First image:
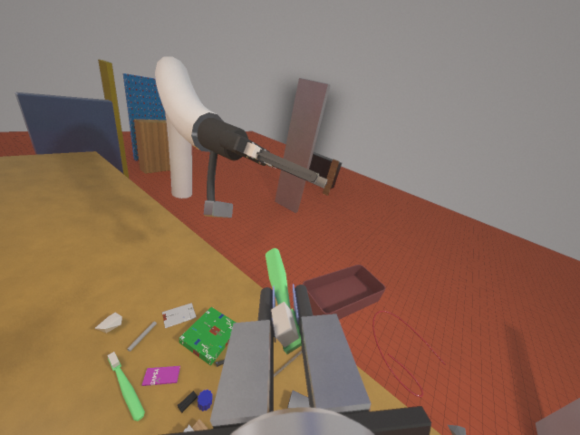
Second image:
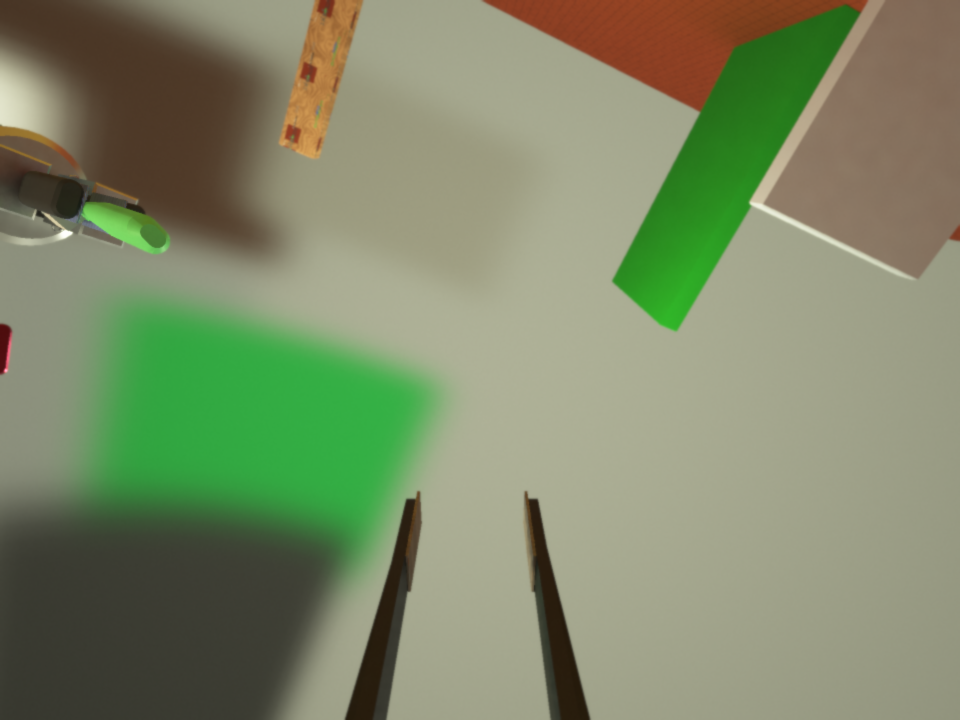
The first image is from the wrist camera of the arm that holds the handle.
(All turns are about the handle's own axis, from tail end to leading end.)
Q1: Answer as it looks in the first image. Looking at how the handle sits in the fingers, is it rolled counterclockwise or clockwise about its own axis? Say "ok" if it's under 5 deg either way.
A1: counterclockwise
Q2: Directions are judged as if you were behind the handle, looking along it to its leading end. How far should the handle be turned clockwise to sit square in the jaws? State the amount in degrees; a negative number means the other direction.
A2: +28
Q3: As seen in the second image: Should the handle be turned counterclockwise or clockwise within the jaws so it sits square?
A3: counterclockwise
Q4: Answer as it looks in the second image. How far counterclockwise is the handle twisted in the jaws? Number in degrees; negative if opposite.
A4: -28
